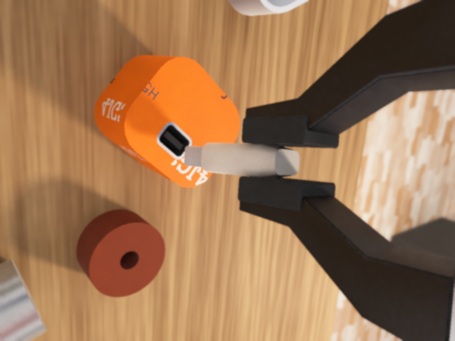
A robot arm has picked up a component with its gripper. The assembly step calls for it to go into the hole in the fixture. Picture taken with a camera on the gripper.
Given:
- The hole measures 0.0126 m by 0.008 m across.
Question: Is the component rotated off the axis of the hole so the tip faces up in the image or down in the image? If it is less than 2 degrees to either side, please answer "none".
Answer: down
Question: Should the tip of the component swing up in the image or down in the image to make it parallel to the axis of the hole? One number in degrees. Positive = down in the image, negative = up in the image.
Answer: -12
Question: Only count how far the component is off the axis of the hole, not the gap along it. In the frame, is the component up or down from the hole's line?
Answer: It's down from the line in the frame.
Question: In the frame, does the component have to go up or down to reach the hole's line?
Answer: It has to go up in the frame.
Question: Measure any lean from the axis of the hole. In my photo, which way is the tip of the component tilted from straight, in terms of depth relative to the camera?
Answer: Toward the camera
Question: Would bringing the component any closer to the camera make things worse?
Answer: No
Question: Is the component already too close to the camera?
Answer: No
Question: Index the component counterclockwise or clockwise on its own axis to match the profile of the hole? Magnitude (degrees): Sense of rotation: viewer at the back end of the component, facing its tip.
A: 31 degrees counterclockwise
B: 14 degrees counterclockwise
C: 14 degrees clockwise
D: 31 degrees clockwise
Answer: D
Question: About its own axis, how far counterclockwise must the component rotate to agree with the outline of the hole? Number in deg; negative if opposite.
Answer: -31
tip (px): (196, 156)
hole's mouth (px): (174, 141)
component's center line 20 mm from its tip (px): (234, 159)
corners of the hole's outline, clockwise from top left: (170, 122), (191, 142), (179, 158), (157, 139)
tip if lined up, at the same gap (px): (186, 145)
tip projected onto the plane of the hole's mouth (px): (184, 151)
